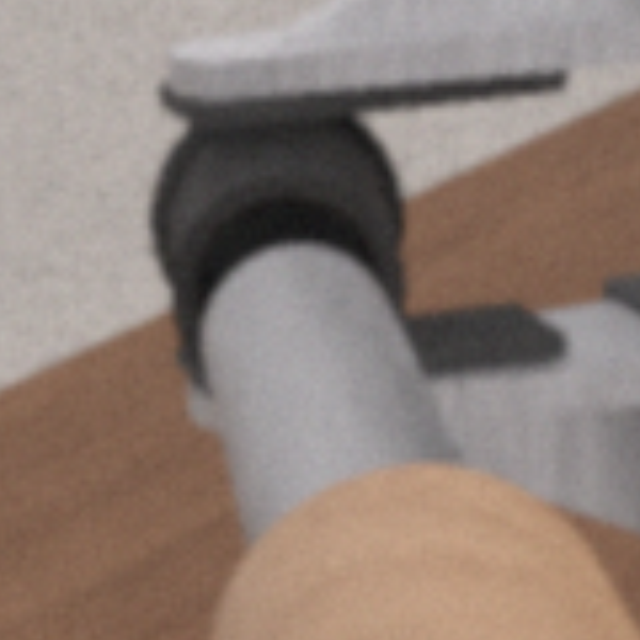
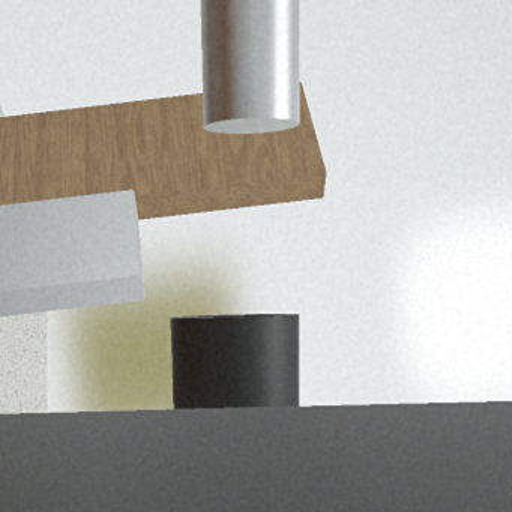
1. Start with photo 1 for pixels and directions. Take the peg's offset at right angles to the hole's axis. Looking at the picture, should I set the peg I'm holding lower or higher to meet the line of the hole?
lower

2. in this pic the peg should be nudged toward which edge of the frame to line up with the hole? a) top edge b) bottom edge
b

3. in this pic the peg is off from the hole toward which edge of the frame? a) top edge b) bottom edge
a

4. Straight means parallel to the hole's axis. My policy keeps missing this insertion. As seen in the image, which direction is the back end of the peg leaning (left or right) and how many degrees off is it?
Right, 3 degrees

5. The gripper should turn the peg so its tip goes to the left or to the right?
So the tip goes to the right.
